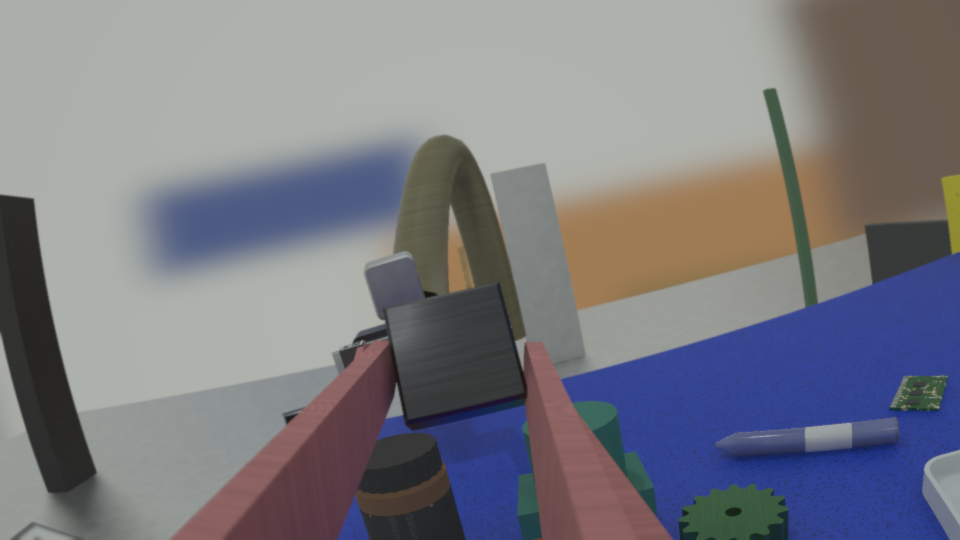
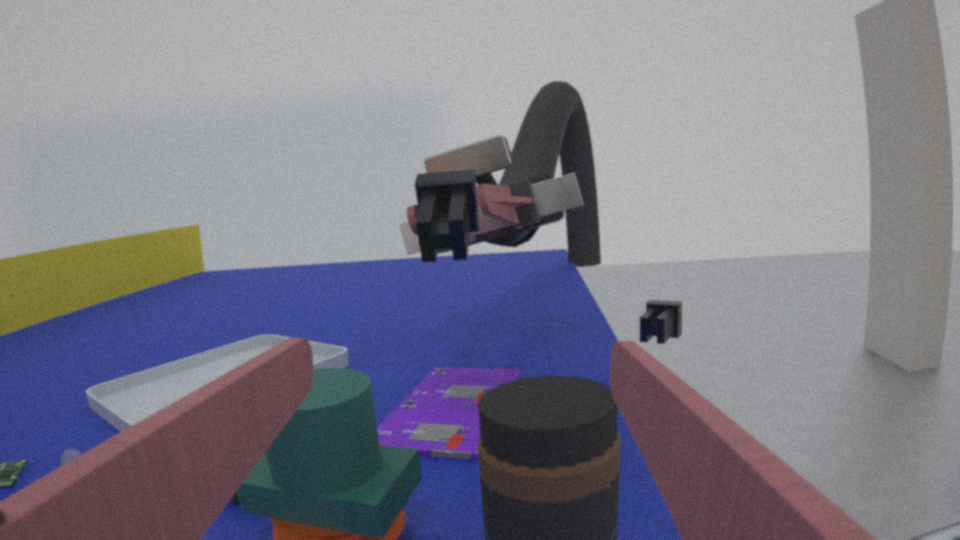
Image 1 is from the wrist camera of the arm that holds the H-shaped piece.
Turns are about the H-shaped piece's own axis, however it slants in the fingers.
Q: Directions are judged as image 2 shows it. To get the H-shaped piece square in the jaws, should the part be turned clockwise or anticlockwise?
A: Anticlockwise

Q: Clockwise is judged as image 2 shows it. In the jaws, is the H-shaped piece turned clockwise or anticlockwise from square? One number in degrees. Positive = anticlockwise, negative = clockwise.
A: -14

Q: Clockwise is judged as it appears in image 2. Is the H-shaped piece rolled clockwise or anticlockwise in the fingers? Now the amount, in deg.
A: Clockwise, 14°
